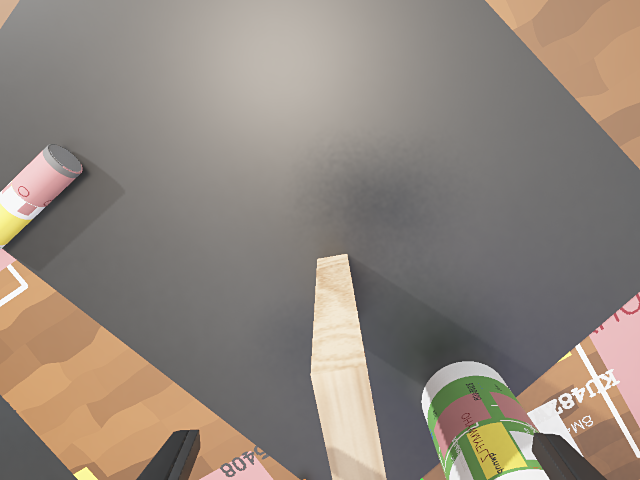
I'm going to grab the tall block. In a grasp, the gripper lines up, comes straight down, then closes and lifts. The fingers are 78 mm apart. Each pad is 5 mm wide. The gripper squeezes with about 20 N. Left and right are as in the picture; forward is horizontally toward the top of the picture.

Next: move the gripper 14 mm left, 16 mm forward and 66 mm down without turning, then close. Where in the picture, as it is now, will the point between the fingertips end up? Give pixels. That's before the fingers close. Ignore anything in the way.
(312, 282)

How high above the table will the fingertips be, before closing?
70 mm

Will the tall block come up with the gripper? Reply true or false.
false
